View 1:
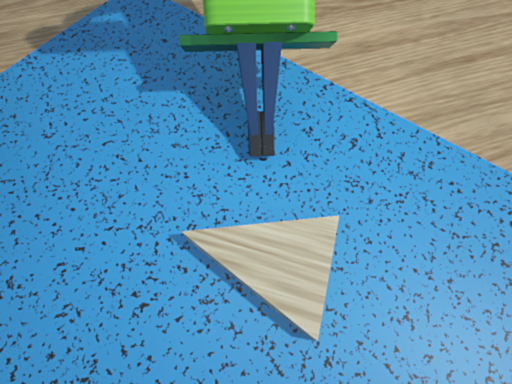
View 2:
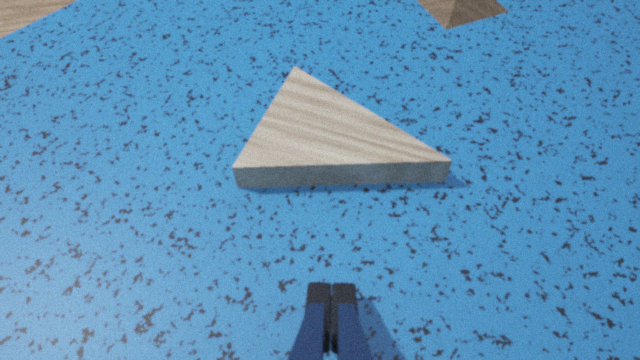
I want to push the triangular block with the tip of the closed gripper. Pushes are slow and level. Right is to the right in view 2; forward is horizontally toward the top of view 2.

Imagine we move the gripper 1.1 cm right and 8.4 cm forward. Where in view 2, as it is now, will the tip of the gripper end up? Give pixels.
(352, 117)

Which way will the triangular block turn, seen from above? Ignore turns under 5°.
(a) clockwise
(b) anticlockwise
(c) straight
b

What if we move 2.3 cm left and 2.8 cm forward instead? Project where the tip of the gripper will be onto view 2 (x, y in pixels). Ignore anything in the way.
(272, 223)
